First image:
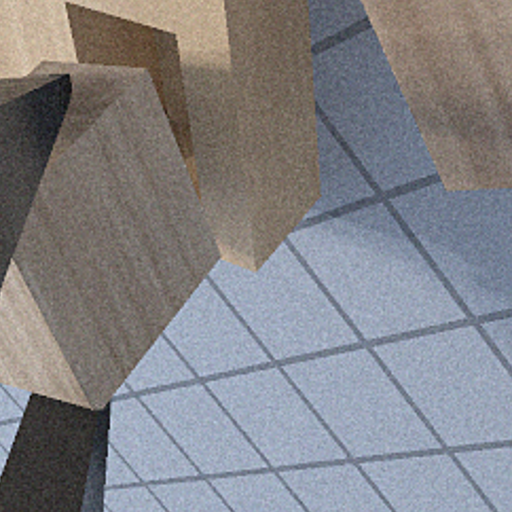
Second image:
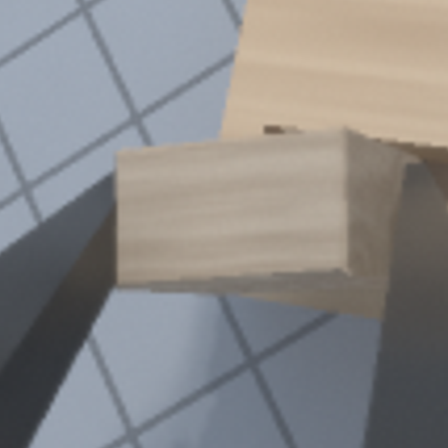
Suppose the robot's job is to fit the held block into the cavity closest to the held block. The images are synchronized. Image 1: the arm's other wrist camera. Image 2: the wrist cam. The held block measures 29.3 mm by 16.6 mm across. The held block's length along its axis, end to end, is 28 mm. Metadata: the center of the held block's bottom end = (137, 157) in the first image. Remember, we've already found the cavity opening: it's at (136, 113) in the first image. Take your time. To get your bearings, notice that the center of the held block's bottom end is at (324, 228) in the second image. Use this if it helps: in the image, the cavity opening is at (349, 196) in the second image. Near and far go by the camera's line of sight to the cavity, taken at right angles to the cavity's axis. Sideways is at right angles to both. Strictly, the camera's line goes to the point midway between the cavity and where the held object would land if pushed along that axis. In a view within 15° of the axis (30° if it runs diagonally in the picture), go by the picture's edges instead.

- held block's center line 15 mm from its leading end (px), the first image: (67, 233)
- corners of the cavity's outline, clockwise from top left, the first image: (64, 0), (176, 33), (204, 218), (103, 181)
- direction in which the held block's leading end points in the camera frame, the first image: [0.49, -0.61, 0.62]
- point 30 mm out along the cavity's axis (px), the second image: (263, 160)
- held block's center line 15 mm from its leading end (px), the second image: (275, 219)
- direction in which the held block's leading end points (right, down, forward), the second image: [0.28, 0.15, 0.95]
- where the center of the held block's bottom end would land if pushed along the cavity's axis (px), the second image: (342, 234)
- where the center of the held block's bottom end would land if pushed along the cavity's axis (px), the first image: (171, 125)
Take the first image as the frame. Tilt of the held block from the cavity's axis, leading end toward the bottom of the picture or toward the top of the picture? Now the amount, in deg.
up, 3 degrees
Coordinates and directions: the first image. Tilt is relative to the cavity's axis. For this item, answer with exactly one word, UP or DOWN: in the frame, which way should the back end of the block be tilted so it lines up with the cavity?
UP
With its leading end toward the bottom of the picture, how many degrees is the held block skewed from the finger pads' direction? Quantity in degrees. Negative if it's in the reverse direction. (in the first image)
-16
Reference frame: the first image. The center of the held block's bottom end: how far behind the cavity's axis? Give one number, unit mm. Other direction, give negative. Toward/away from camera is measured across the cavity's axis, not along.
-3.7
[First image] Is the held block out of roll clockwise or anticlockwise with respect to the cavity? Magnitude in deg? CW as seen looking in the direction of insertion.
anticlockwise, 12 degrees
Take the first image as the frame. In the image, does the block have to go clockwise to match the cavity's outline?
Yes.
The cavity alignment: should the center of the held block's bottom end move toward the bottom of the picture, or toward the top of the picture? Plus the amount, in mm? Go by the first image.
up, 4.2 mm
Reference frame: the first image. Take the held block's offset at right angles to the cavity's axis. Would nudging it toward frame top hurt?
No
